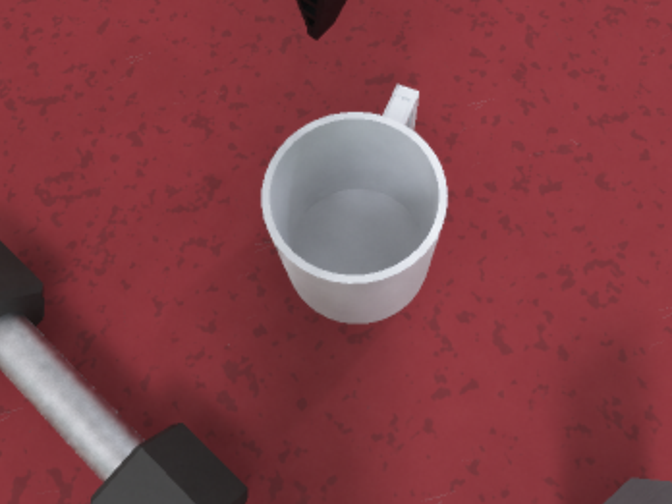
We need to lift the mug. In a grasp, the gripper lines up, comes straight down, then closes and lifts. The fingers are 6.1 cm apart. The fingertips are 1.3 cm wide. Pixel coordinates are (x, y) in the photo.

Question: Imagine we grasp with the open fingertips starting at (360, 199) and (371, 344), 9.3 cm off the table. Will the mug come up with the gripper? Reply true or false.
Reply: false
